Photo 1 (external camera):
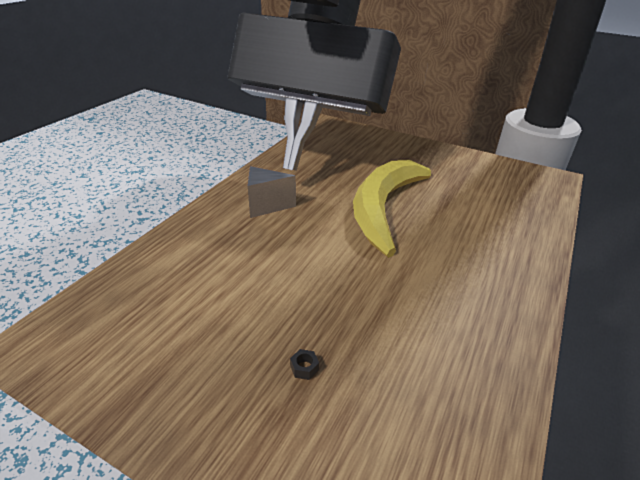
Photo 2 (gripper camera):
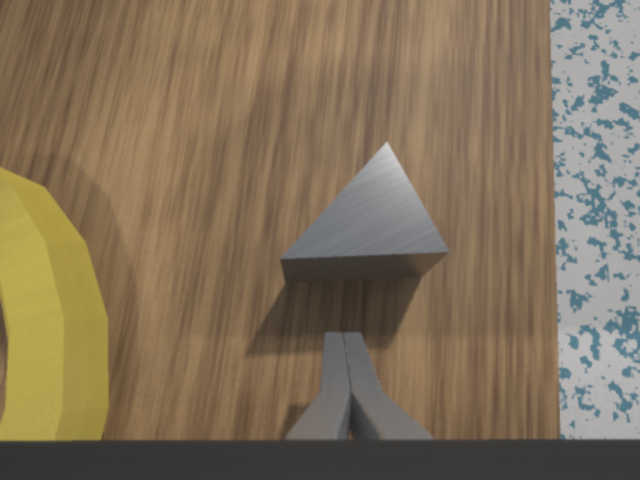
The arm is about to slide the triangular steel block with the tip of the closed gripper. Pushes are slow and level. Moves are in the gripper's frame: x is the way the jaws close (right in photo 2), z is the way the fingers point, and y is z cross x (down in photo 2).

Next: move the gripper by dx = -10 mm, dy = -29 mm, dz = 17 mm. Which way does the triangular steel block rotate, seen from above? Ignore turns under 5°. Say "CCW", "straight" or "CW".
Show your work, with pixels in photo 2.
The push goes from (342, 351) to (306, 234).
In photo 2, it goes mostly up.
The center of mass is at (365, 233). Projected to the push's height, it's at (368, 226).
The push's line passes left of the center of mass.
Pushing up, left of the center of mass, turns it clockwise.
Answer: CW

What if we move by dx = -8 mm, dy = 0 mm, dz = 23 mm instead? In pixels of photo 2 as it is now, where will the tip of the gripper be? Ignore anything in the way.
(313, 317)

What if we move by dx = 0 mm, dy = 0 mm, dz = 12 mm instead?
(339, 333)
